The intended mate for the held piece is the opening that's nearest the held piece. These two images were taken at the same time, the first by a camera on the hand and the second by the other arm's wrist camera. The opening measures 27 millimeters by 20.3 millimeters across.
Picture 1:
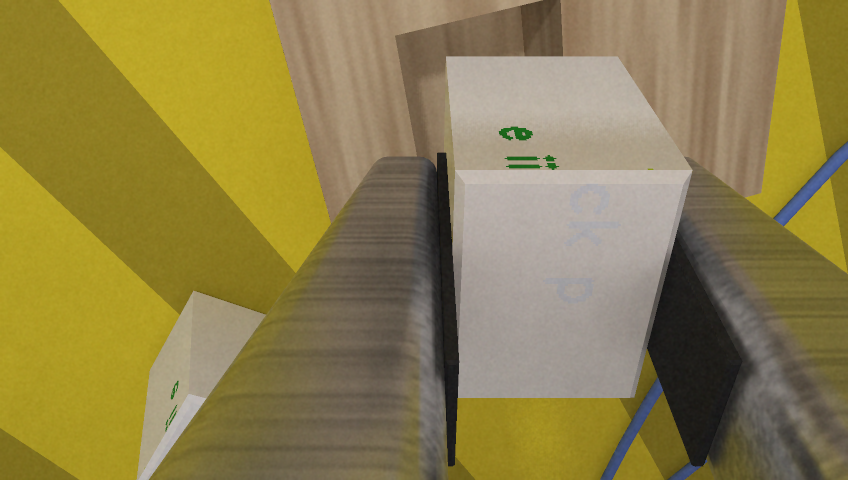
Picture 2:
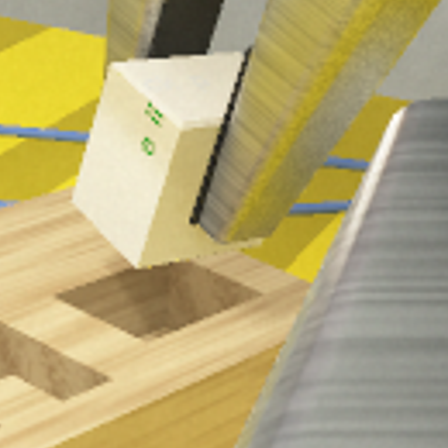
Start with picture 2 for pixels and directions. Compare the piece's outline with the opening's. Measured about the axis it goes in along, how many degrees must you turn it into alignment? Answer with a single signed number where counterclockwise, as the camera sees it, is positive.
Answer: +9 degrees

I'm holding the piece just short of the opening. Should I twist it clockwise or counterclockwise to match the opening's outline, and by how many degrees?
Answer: Counterclockwise, 9 degrees.

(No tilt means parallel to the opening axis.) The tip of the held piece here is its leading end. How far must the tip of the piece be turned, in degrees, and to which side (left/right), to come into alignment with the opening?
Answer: 12 degrees, right

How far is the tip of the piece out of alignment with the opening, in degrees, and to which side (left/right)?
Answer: 12 degrees, left

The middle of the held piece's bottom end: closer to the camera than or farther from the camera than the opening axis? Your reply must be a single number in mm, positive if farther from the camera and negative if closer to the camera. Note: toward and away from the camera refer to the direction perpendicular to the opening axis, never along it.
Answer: -0.5

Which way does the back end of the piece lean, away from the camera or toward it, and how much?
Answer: Toward the camera, 9 degrees.

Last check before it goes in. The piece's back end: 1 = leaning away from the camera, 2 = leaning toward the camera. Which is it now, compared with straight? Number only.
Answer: 2
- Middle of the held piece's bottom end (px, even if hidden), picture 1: [521, 158]
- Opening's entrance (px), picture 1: [490, 122]
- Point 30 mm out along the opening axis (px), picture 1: [599, 242]
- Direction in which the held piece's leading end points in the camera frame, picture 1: [0.00, -0.57, 0.82]
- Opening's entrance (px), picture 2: [160, 295]
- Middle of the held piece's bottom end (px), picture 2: [166, 227]
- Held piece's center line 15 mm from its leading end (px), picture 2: [193, 144]
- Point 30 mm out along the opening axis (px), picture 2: [174, 111]
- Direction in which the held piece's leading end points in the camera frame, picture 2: [-0.31, 0.79, 0.53]
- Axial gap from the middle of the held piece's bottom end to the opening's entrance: 11.6 mm
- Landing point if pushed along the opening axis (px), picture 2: [160, 296]
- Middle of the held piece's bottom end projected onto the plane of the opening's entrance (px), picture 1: [487, 121]
